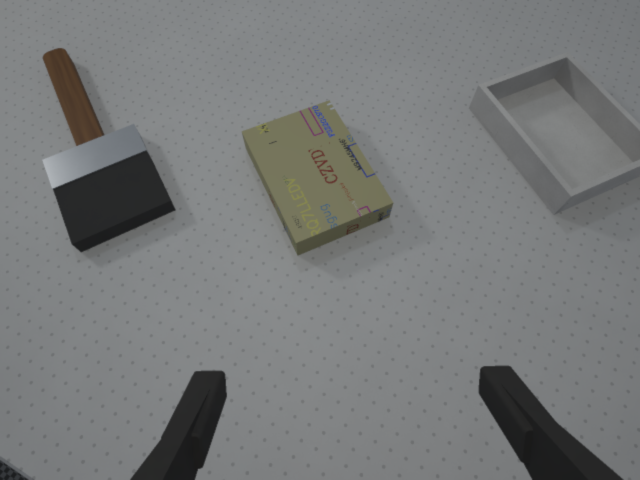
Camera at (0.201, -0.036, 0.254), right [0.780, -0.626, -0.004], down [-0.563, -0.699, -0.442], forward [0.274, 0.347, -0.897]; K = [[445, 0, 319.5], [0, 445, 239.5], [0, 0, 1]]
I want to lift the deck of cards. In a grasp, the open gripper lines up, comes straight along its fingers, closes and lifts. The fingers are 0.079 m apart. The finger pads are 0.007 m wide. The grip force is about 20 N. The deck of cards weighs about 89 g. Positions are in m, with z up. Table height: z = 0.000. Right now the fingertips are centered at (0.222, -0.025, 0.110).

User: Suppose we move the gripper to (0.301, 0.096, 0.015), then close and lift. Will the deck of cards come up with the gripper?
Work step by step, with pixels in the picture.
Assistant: Open fingertips: (252, 175) and (374, 173)
Their height above the table: 0.015 m
Way in: a finger hits the deck of cards at (378, 181).
Answer: No

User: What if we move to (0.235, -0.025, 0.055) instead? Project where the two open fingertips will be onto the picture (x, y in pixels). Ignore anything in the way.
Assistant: (274, 384) and (458, 381)

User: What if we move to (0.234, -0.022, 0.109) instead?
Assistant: (253, 353) and (496, 349)

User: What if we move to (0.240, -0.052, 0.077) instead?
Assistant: (325, 427) and (538, 423)

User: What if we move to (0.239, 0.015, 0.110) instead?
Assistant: (202, 263) and (425, 259)
